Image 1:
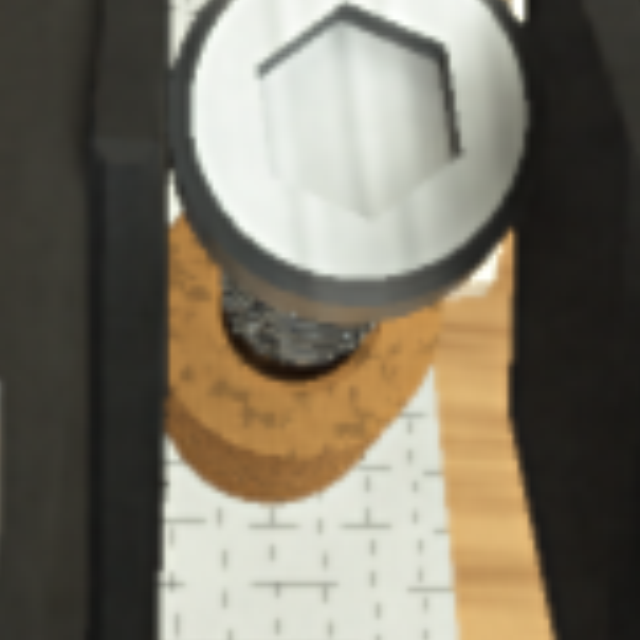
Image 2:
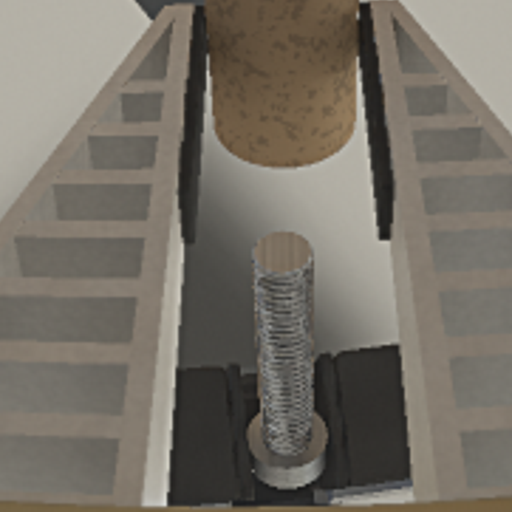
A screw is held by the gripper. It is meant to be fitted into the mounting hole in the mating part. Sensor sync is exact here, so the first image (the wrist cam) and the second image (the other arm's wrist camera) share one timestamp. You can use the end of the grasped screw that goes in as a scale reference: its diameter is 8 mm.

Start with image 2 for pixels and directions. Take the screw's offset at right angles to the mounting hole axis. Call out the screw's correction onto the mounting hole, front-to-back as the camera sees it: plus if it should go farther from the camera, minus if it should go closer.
-1 mm

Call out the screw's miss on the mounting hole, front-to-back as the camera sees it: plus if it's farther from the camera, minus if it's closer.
+1 mm

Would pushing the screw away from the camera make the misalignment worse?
Yes
